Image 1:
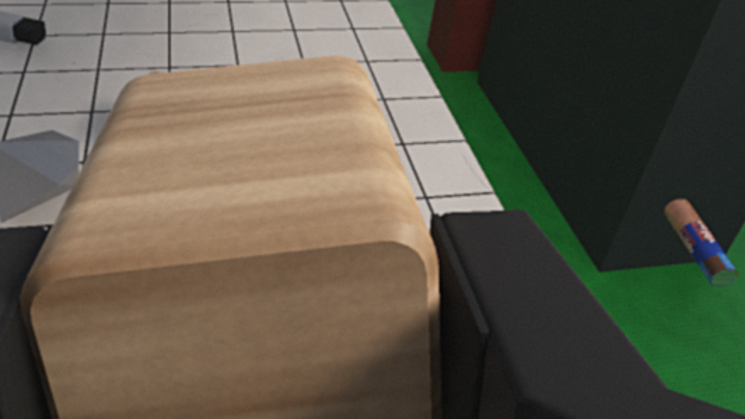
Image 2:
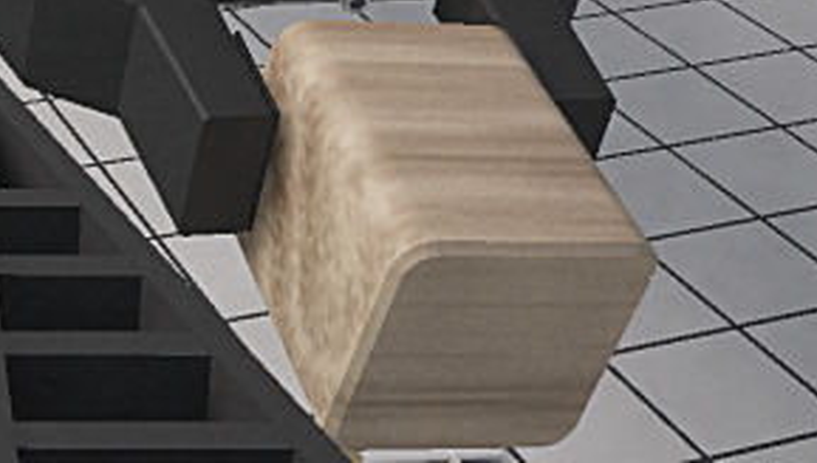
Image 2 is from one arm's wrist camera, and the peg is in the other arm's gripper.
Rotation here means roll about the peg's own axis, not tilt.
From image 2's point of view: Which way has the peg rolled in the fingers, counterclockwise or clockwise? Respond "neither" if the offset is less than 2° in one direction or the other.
clockwise

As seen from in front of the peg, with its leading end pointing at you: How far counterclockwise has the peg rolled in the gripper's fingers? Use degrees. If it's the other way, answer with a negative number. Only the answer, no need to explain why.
-5.3
